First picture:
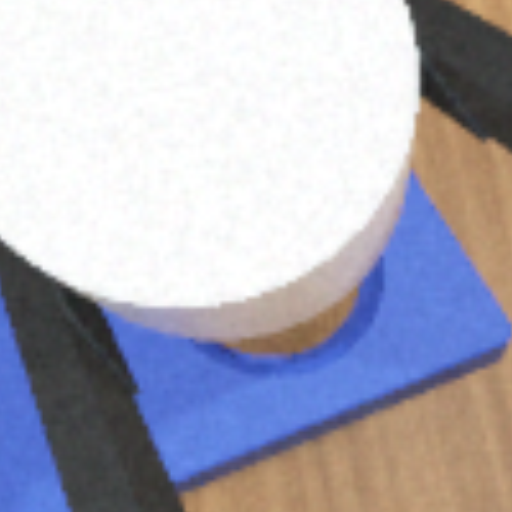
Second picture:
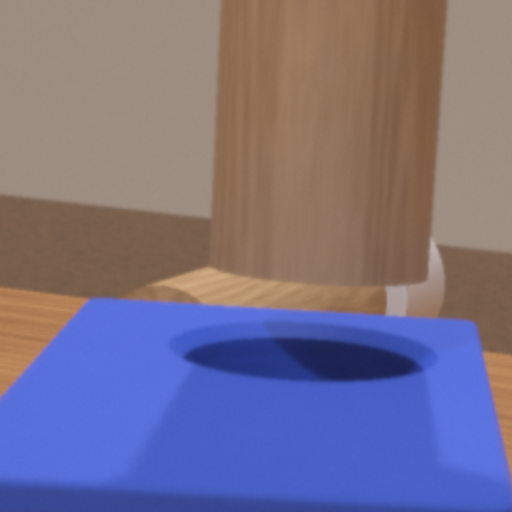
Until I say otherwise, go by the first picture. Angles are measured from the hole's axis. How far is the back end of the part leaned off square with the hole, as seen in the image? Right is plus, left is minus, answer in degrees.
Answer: 3°
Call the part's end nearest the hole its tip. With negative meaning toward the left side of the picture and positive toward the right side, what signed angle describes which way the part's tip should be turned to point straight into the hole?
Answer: +3°
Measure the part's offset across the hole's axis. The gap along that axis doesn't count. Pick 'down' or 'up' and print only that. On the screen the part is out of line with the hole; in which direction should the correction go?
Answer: up
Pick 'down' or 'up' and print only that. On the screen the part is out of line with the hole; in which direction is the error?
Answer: down
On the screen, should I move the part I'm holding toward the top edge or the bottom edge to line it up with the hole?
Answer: top
